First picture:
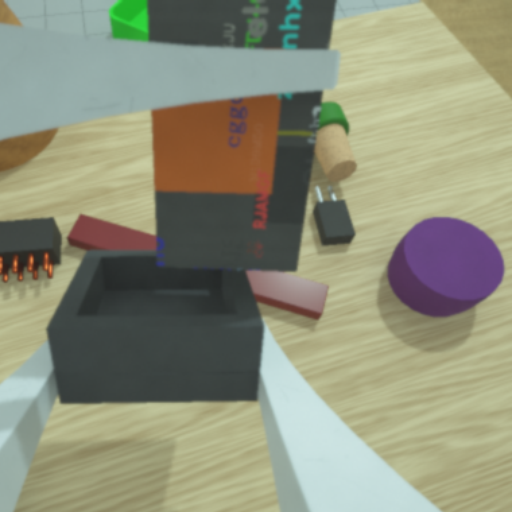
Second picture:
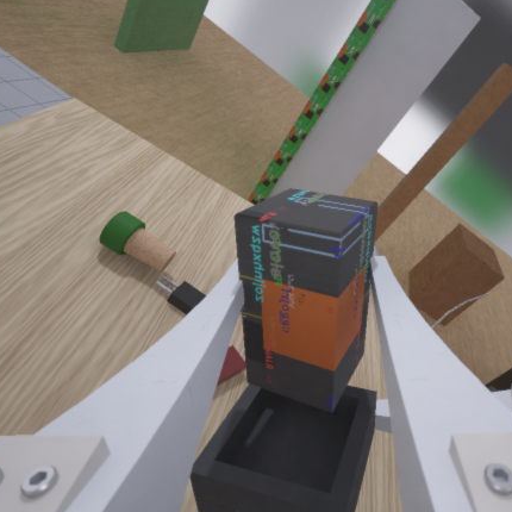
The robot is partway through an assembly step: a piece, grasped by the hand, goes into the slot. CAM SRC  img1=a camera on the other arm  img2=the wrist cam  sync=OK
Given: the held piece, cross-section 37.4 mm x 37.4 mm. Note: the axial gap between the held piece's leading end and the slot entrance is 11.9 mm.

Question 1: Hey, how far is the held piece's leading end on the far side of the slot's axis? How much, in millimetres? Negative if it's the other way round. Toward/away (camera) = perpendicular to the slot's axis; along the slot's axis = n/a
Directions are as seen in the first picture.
1

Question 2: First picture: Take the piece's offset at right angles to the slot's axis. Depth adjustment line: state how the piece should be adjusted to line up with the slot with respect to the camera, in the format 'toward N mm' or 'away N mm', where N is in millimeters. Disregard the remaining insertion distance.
toward 1 mm

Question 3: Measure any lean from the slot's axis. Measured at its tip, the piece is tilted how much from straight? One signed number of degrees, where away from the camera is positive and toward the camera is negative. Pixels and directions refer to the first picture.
+2°

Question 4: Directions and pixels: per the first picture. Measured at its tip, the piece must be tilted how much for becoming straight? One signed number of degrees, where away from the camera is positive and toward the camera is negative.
-2°

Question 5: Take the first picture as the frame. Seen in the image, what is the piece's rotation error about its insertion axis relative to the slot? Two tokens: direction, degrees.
clockwise 6

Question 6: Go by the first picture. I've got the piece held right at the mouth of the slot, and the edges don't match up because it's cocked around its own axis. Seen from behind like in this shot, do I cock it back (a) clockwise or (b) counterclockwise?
b

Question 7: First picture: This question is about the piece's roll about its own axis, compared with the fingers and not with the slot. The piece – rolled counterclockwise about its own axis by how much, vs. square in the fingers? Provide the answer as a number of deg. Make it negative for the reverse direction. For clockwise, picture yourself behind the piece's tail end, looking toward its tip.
-23
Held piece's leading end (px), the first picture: [227, 244]
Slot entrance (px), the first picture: [160, 281]
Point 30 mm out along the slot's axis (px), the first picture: [156, 184]
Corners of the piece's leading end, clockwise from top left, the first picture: [175, 222], [280, 226], [293, 272], [160, 267]
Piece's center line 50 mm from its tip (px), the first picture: [236, 53]
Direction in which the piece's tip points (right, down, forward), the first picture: [0.00, 0.86, 0.52]
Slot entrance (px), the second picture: [293, 426]
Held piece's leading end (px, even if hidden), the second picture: [308, 368]
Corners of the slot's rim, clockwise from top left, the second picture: [267, 378], [359, 398], [330, 493], [214, 460]
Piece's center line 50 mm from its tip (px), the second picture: [310, 264]
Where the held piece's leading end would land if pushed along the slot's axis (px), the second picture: [309, 389]
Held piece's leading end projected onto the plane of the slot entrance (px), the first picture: [225, 279]
